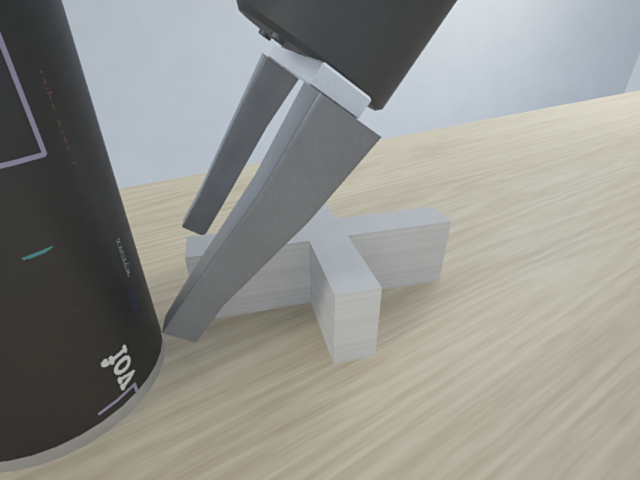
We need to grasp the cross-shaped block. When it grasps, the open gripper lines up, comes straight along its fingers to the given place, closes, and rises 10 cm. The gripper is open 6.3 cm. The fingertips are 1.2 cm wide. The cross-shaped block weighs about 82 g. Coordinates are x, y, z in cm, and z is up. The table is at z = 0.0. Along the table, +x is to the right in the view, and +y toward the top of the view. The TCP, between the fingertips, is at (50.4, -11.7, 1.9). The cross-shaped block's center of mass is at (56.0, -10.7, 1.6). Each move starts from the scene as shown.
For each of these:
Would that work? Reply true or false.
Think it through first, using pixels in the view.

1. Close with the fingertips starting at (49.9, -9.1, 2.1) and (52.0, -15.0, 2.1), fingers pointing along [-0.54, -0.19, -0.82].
Open fingertips: (194, 232) and (204, 319)
Their height above the table: 2.1 cm
Way in: clear.
The fingers overlap it by 1.7 cm from their tips.
Width at the pads: 1.6 cm
Once gripped, the pads press on it head-on.
Weight: about 82 g
Center of mass: (323, 260)
The pads can hold that.
Answer: true

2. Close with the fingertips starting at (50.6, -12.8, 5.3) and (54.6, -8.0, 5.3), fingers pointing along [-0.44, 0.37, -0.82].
Open fingertips: (165, 204) and (292, 159)
Their height above the table: 5.3 cm
Way in: clear.
Between the pads: nothing. They close 2.2 cm short of it.
Answer: false
